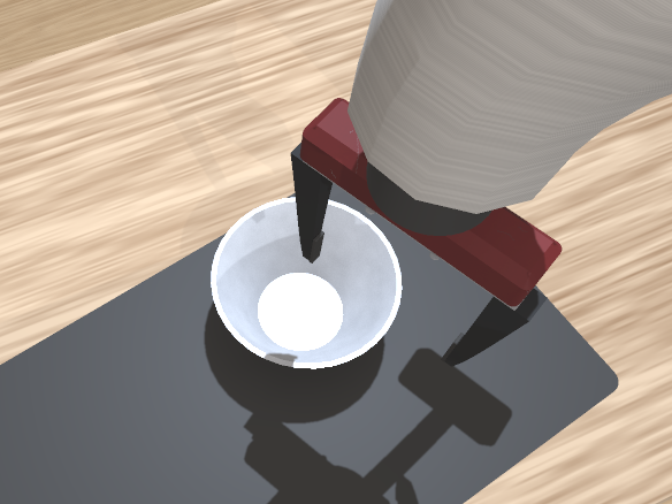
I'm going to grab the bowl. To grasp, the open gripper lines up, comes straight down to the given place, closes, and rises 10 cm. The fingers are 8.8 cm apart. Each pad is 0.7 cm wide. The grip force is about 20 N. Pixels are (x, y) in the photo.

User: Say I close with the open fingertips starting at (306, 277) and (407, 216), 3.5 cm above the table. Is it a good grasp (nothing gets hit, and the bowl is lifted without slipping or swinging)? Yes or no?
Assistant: No
